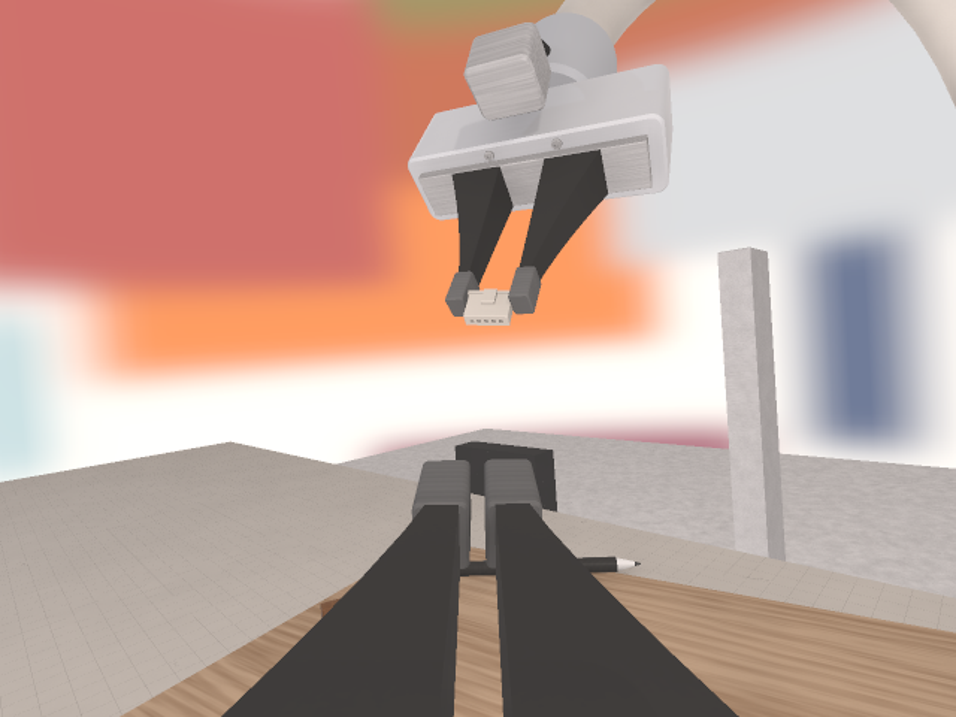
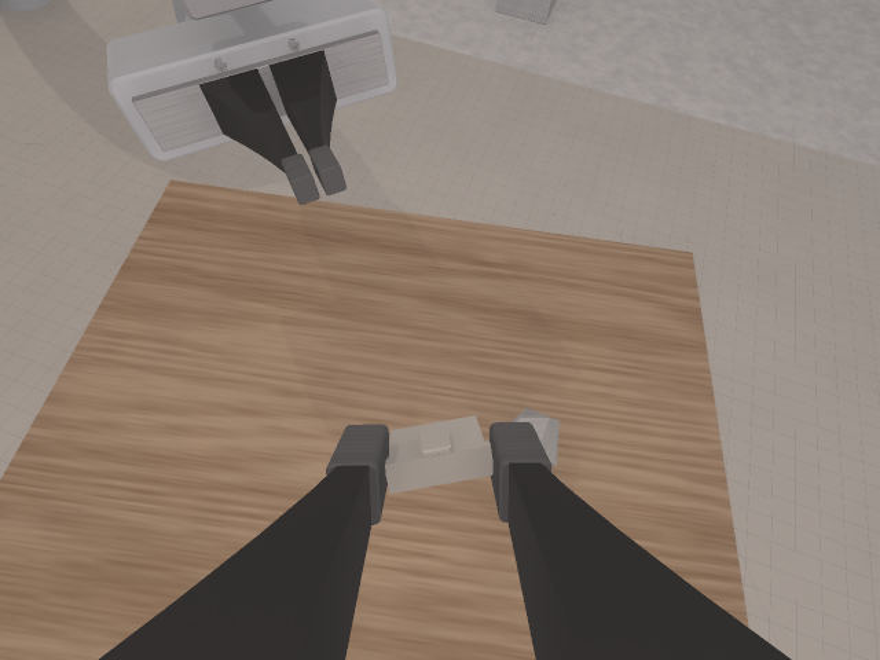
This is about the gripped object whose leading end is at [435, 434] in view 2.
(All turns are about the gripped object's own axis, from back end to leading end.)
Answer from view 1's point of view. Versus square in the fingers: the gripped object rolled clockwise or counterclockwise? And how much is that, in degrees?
8.0 degrees clockwise
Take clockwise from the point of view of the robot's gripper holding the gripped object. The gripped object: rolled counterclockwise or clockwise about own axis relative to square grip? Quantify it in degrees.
8.0 degrees counterclockwise
